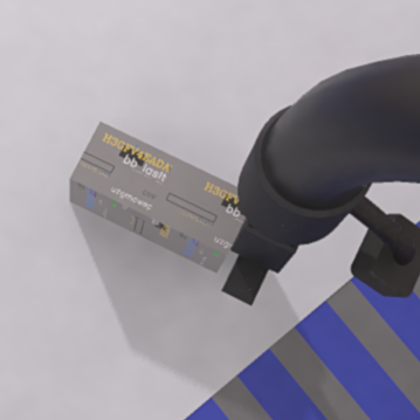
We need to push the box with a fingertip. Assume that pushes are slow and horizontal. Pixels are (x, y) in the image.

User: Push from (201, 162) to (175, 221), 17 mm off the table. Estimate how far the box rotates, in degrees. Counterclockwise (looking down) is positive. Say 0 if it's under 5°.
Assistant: -33

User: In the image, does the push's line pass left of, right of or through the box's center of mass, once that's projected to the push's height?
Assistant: Right of it

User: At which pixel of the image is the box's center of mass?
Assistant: (159, 198)

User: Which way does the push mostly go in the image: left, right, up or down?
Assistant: down
